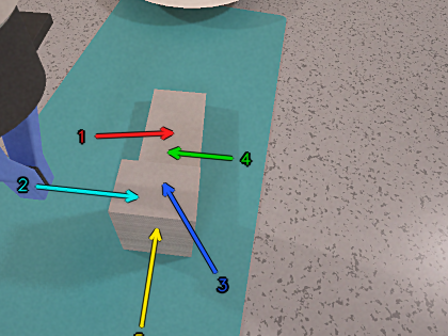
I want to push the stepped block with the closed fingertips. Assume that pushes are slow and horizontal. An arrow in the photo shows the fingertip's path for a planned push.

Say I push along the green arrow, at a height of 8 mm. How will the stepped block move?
It slides, and turns counterclockwise by about 25° (seen from above).
